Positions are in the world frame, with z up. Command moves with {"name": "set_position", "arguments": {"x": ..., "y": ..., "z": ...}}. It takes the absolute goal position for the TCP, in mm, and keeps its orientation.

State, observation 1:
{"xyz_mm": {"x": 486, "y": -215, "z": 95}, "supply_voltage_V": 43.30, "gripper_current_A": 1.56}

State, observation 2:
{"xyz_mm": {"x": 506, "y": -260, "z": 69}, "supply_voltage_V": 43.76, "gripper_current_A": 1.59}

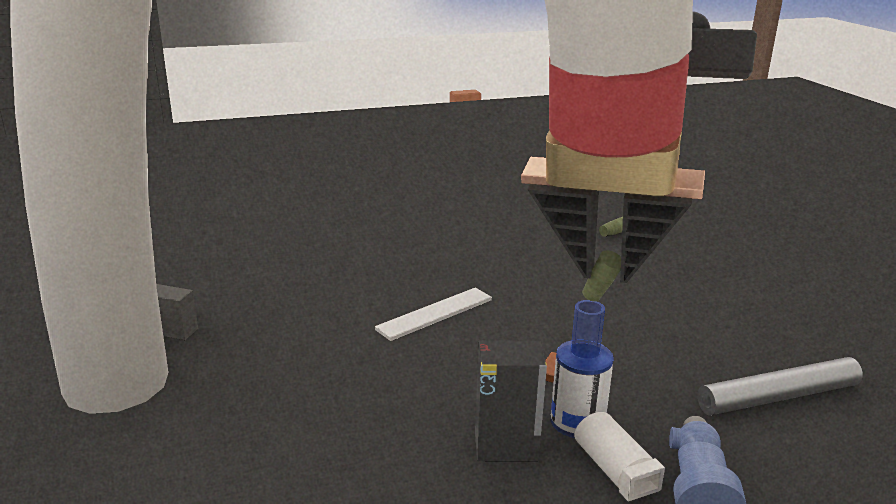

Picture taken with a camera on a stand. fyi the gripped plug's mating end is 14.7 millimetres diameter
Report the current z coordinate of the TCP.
69
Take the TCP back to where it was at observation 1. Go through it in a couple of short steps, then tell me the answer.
Now at {"x": 506, "y": -260, "z": 69}
Move by {"x": -20, "y": 45, "z": 26}
x: 506 - 20 = 486
y: -260 + 45 = -215
z: 69 + 26 = 95
So: {"name": "set_position", "arguments": {"x": 486, "y": -215, "z": 95}}
